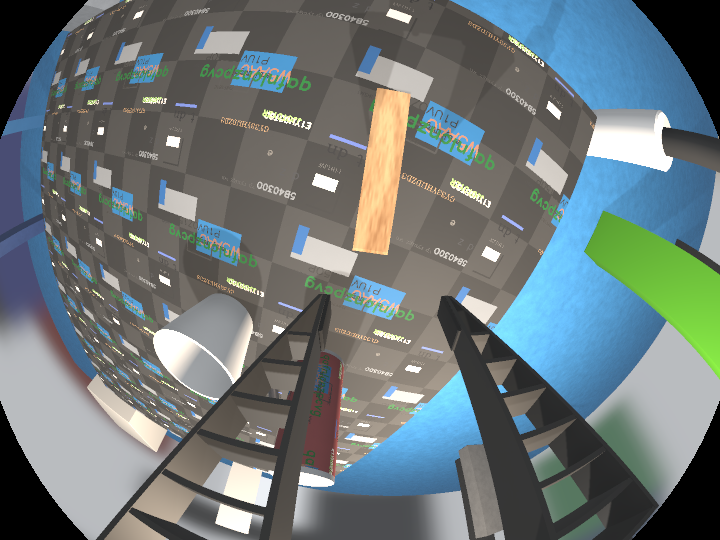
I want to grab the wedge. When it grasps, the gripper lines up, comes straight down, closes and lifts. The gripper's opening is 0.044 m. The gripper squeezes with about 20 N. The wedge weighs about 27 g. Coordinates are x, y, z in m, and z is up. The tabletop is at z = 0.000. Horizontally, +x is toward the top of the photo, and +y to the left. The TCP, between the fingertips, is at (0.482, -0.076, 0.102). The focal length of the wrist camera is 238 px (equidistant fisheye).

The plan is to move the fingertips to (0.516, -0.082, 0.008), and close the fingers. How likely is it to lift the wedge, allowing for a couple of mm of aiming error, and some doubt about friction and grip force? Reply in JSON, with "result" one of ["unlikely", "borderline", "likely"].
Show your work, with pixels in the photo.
Open fingertips: (354, 189) and (414, 192)
Their height above the table: 0.008 m
Way in: clear.
The fingers overlap it by 0.013 m from their tips.
Width at the pads: 0.024 m
Once gripped, the pads press on it about 5° from head-on.
Weight: about 27 g
Center of mass: (378, 187), 0.002 m horizontally from the middle of where it's gripped
The pads can hold that.
Answer: {"result": "likely"}

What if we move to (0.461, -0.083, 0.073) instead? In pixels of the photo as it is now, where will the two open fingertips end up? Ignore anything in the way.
(352, 306) and (431, 307)

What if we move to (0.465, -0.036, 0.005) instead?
(297, 252) and (351, 253)

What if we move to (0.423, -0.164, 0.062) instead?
(466, 339) and (514, 335)

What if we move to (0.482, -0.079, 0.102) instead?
(337, 304) and (444, 305)
